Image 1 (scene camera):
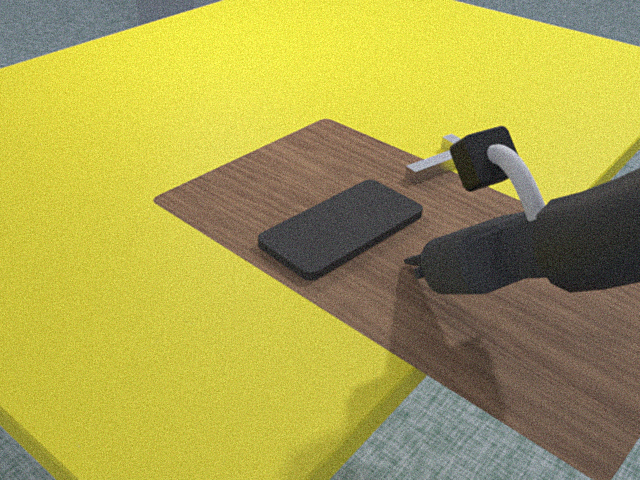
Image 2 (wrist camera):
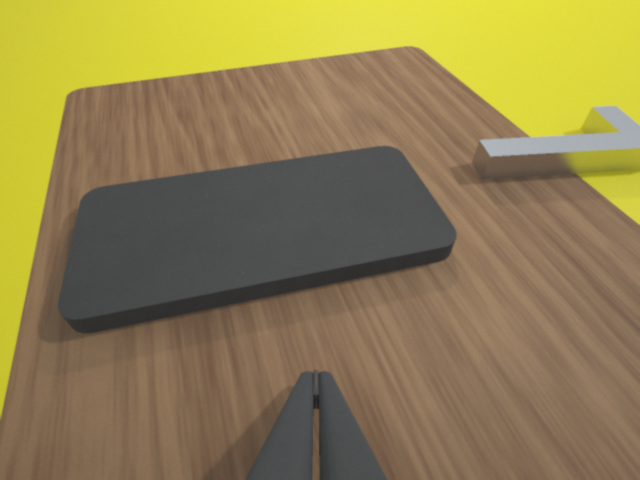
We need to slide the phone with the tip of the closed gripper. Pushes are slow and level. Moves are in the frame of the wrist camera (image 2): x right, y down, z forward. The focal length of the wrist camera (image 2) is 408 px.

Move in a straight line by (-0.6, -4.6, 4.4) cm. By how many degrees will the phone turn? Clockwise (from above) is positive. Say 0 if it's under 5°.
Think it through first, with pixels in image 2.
The push goes from (316, 376) to (304, 239).
In image 2, it goes mostly up.
The center of mass is at (263, 222).
The push's line passes right of the center of mass.
Pushing up, right of the center of mass, turns it counterclockwise.
Answer: -12

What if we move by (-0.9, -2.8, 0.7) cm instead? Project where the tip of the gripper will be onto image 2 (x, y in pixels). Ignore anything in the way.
(290, 292)

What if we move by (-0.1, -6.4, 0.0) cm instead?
(312, 187)
